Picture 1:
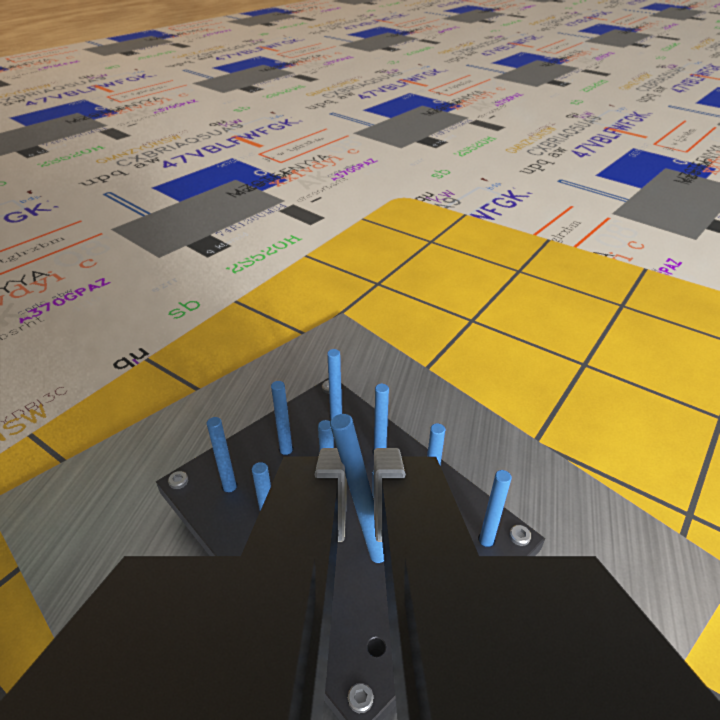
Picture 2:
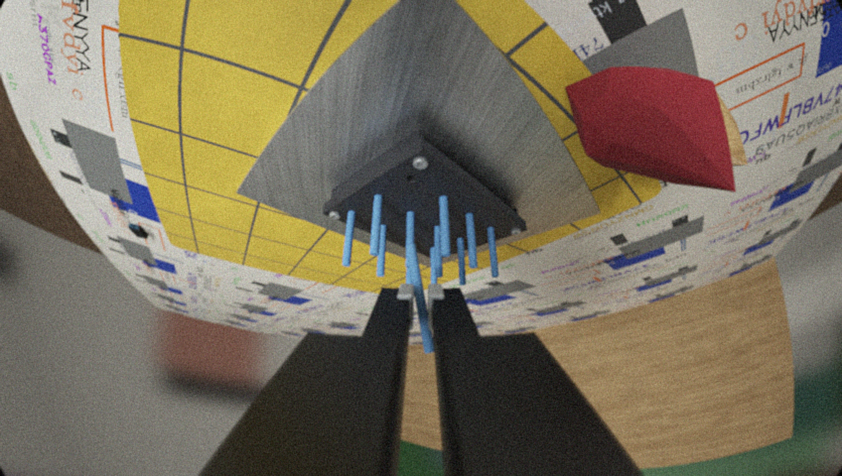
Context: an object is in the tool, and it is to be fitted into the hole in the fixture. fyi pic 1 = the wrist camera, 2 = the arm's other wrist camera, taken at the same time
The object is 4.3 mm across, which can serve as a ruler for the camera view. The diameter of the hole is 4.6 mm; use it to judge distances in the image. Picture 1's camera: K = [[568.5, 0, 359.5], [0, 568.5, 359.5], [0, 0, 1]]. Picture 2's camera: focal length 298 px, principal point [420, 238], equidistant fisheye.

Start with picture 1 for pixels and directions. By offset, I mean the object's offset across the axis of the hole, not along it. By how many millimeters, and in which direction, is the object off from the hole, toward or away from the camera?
9 mm away from the camera

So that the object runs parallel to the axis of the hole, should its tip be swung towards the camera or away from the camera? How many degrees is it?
0 degrees

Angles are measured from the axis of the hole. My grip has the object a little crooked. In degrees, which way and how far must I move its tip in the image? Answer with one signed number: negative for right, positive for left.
10°
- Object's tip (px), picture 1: [379, 555]
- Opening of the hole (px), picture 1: [376, 646]
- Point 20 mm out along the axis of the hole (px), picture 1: [377, 610]
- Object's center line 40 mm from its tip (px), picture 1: [347, 443]
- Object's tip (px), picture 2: [410, 245]
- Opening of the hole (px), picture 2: [411, 178]
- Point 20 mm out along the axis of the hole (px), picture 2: [410, 217]
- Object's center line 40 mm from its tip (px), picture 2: [427, 337]
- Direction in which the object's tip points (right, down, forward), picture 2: [-0.18, -0.90, 0.40]
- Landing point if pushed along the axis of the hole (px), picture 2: [411, 190]
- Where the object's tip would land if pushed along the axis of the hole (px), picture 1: [376, 611]

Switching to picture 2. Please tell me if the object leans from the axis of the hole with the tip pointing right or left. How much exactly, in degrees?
Left, 10 degrees

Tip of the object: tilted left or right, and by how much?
Left by 10°
